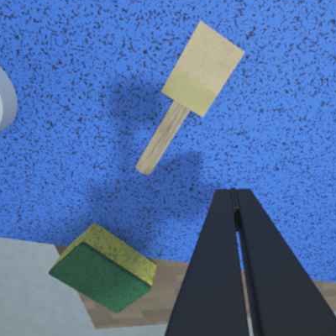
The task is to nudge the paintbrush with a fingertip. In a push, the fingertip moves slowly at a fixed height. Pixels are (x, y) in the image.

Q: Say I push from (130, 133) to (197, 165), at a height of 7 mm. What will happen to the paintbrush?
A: It slides, and turns counterclockwise by about 40° (seen from above).
